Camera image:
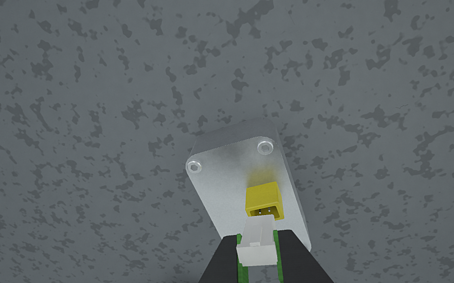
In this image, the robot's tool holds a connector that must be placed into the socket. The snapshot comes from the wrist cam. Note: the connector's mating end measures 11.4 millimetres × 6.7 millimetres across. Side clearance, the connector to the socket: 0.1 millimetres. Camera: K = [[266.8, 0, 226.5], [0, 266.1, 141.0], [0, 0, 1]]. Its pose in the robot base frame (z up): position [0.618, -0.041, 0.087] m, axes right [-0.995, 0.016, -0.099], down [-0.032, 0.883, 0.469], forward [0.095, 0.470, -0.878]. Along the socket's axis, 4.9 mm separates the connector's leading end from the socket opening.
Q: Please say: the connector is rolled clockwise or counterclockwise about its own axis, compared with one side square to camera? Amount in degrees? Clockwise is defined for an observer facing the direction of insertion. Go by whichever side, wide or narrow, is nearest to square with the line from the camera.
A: counterclockwise, 17°

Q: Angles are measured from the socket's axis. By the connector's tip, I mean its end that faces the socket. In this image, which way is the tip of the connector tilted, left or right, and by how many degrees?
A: Right, 4 degrees

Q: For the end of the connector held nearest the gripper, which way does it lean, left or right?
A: left

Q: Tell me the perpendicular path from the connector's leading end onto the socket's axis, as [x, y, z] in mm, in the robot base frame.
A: [-1.6, -0.1, 0.0]

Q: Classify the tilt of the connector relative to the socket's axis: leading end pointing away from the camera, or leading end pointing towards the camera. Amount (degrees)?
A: away, 16°

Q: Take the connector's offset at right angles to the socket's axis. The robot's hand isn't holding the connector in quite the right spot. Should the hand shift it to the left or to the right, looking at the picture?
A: It should shift it to the right.

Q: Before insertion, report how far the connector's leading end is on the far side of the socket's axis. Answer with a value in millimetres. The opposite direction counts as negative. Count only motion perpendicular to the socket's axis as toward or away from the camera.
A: 0.0

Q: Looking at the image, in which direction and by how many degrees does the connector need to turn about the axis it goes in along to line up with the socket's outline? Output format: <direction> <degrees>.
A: counterclockwise 7

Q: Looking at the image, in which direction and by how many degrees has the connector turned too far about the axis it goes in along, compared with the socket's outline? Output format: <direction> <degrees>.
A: clockwise 7

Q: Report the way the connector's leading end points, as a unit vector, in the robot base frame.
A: [-0.09, 0.27, -0.96]

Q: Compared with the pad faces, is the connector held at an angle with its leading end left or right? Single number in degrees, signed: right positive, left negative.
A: 1

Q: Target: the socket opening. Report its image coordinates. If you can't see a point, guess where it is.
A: [264, 214]

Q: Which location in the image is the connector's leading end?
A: [261, 222]

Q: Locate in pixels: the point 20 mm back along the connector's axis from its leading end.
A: [257, 251]

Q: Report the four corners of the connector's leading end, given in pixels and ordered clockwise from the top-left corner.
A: [246, 216], [273, 213], [276, 228], [249, 231]

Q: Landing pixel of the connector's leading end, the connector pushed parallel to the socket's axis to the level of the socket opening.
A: [261, 214]

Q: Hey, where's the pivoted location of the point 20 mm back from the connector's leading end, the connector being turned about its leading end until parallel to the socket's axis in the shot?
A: [262, 264]
